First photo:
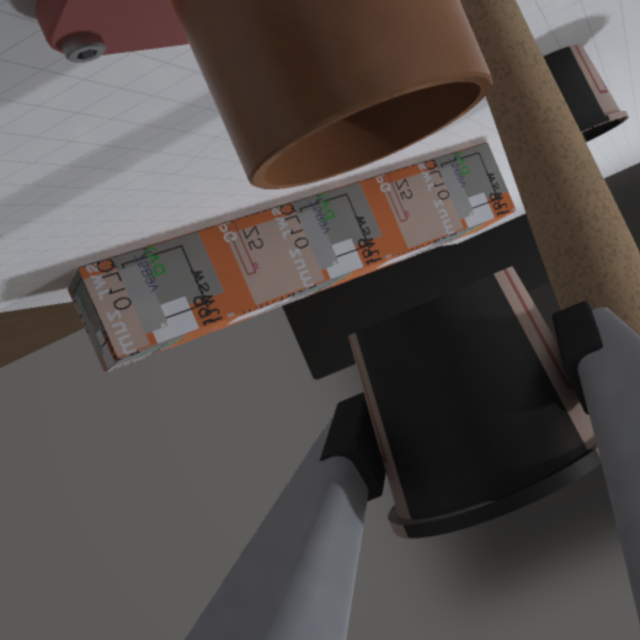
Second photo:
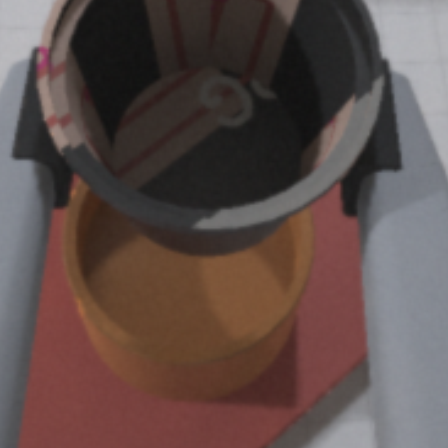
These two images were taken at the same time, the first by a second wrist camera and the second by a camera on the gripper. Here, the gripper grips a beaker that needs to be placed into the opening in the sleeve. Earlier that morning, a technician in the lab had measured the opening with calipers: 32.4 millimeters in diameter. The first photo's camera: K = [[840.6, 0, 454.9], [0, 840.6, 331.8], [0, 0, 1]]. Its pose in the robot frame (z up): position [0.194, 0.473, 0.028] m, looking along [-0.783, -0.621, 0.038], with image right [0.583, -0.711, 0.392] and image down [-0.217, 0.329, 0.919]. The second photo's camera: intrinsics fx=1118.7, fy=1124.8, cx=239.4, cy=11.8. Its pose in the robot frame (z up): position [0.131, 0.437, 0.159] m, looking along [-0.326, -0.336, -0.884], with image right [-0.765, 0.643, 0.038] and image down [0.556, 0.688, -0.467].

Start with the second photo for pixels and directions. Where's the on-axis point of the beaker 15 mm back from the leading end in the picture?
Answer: (209, 109)
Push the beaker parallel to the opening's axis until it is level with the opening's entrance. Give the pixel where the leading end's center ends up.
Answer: (205, 215)
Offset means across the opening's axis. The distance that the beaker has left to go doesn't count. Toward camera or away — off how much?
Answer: 3 mm away from the camera.
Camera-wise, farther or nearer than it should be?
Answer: Farther
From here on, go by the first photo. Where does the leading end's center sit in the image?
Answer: (430, 301)
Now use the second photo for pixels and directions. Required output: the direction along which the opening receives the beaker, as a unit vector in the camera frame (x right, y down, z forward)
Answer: [-0.04, 0.47, 0.88]
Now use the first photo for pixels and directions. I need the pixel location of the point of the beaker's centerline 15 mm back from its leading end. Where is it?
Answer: (471, 397)
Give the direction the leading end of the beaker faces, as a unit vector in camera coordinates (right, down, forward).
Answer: [-0.39, -0.92, -0.04]
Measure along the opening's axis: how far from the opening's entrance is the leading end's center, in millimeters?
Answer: 24 mm
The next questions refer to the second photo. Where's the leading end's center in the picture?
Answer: (207, 156)
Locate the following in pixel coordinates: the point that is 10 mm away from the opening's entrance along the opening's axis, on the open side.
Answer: (188, 212)
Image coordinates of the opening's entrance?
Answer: (189, 233)
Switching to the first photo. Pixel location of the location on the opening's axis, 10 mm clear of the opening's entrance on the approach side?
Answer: (401, 203)
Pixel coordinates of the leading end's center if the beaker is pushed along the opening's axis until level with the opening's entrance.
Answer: (364, 145)
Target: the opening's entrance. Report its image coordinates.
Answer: (373, 136)
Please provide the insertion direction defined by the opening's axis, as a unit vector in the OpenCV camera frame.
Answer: [-0.39, -0.92, -0.04]
